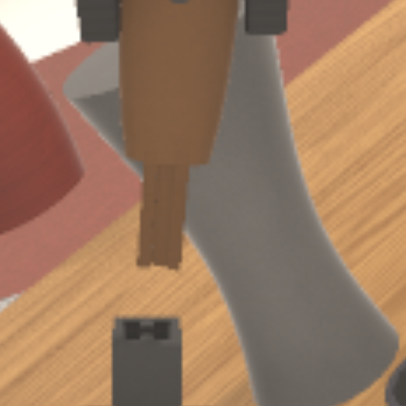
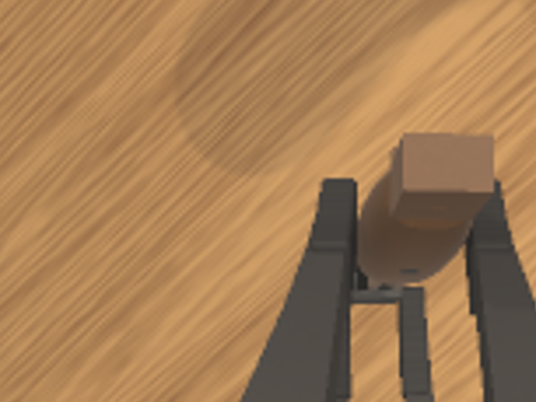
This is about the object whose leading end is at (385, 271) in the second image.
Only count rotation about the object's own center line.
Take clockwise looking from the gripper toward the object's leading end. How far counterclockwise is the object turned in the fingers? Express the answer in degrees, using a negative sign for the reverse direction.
0
